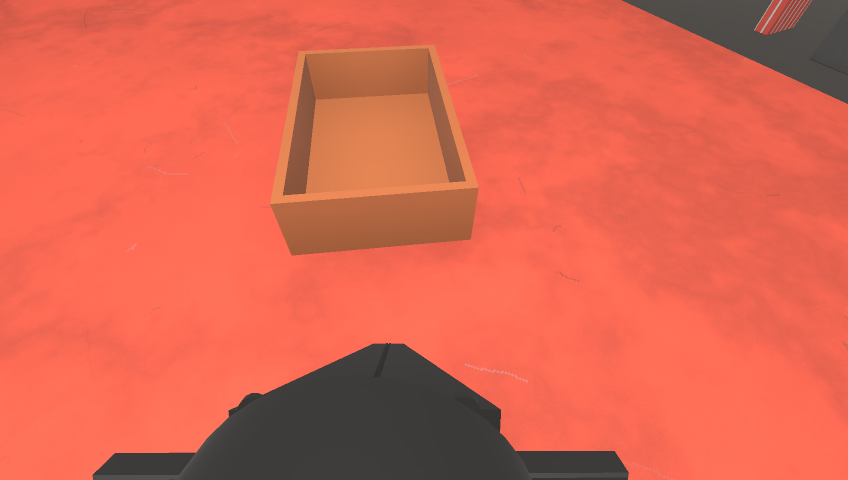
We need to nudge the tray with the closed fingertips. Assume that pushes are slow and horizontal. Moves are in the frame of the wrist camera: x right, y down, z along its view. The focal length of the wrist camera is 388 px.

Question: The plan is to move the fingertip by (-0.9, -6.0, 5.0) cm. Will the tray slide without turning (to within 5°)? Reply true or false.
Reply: true

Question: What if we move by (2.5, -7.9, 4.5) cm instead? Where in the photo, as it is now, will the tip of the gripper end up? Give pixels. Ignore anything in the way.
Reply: (456, 142)

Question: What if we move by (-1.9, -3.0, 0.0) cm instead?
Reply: (327, 264)

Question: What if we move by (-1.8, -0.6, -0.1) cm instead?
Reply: (329, 342)
